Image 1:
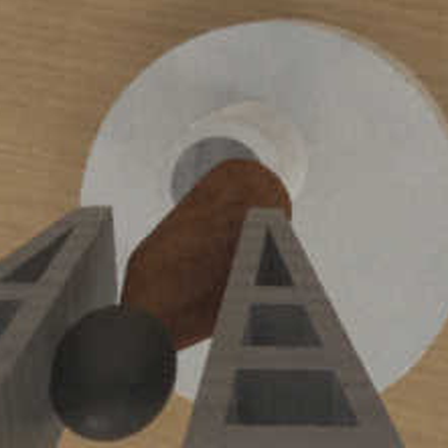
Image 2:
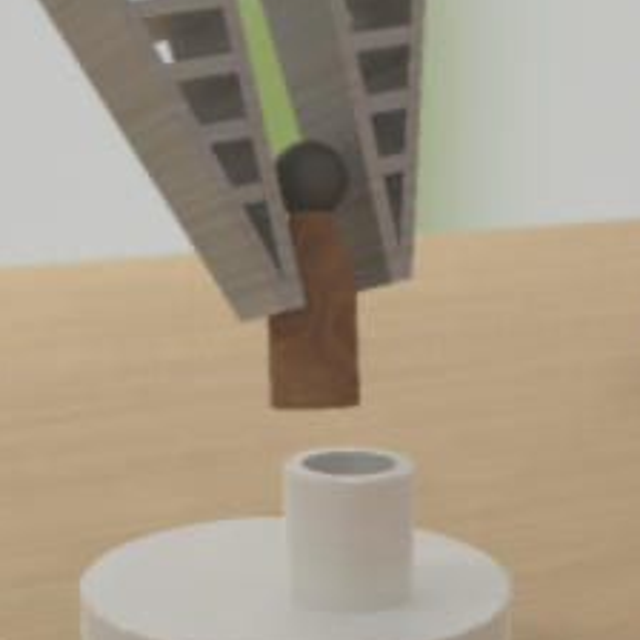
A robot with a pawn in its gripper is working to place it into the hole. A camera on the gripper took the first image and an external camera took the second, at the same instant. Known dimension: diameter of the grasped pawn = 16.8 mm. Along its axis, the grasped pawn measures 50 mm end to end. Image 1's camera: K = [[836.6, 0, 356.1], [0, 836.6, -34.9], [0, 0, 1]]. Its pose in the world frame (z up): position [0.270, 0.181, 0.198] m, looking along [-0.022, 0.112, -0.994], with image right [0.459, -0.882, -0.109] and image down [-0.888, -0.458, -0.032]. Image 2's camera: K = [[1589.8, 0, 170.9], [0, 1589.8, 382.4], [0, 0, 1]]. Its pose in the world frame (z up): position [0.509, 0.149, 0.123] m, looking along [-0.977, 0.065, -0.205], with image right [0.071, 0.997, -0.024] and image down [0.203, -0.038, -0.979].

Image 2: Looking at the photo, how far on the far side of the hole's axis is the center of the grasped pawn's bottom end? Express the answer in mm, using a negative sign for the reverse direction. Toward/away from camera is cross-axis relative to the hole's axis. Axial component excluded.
-5
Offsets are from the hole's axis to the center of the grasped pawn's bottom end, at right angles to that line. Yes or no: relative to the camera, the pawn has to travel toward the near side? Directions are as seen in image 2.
No
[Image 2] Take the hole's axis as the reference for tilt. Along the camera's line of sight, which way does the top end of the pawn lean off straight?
Away from the camera
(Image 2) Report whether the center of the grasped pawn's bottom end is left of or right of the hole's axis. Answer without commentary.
left
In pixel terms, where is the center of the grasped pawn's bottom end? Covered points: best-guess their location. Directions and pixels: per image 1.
(246,202)
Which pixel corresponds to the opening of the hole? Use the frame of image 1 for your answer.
(218,186)
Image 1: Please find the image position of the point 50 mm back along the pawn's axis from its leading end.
(80,413)
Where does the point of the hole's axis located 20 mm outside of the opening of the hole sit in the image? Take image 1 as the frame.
(185,215)
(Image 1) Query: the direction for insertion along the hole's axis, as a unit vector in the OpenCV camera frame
[0.11, 0.03, 0.99]
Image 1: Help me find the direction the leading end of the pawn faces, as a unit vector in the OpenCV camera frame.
[0.25, -0.21, 0.95]
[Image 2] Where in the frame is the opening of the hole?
(349,463)
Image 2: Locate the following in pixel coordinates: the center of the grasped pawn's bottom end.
(315,407)
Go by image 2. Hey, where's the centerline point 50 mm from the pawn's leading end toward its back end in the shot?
(307,142)
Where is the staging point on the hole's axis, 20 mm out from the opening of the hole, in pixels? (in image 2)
(349,360)
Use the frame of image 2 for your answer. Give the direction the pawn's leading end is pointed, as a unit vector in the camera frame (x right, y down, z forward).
[0.02, 1.00, -0.08]
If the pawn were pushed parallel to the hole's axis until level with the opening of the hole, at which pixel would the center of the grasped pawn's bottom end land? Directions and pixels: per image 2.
(315,469)
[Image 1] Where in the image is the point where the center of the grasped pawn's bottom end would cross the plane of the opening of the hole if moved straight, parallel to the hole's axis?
(262,186)
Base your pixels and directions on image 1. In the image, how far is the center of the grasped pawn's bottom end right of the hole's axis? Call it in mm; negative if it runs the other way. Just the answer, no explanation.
8
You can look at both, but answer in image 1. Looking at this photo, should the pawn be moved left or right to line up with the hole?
It should be moved left.
